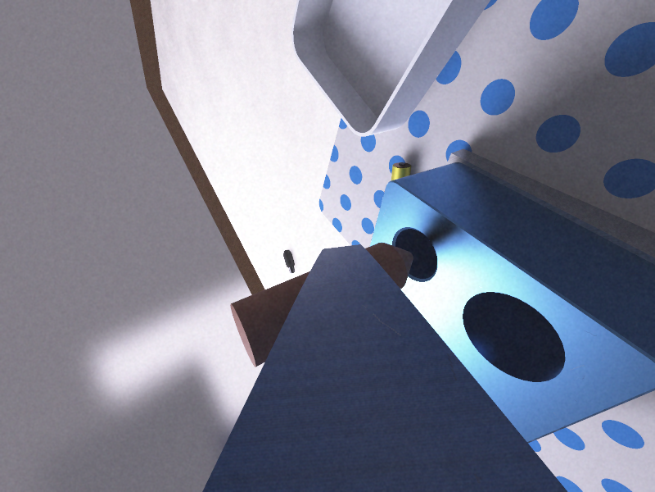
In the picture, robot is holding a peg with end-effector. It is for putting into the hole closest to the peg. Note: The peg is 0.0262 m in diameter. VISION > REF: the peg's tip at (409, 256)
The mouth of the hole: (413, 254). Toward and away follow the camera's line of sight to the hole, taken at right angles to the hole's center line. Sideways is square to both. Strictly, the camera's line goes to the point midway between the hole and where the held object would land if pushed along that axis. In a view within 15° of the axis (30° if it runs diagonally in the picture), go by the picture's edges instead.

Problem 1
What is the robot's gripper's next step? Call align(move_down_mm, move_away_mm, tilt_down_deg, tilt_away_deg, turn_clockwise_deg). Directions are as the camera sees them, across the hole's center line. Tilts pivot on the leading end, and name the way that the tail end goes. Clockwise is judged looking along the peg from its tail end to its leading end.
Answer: align(0.2, 0.1, 0, 0, 0)
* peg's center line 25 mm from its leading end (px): (374, 272)
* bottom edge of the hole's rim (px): (425, 279)
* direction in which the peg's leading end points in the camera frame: [0.84, -0.31, 0.45]
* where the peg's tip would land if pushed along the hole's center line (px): (412, 254)
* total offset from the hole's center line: 0 mm
